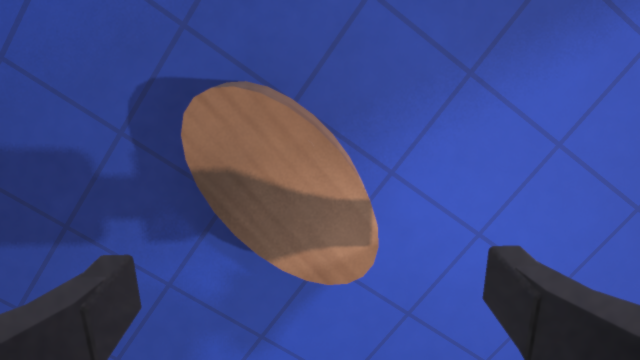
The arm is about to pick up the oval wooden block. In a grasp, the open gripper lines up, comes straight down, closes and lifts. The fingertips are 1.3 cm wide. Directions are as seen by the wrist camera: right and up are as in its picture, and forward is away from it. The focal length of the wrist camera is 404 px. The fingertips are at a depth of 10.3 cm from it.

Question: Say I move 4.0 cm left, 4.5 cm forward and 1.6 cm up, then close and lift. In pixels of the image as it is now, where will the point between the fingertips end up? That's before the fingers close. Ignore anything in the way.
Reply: [206, 205]

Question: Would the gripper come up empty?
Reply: Yes.

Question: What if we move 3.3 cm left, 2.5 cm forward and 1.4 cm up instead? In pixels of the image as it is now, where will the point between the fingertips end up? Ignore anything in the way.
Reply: [209, 214]

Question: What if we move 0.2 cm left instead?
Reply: [304, 279]
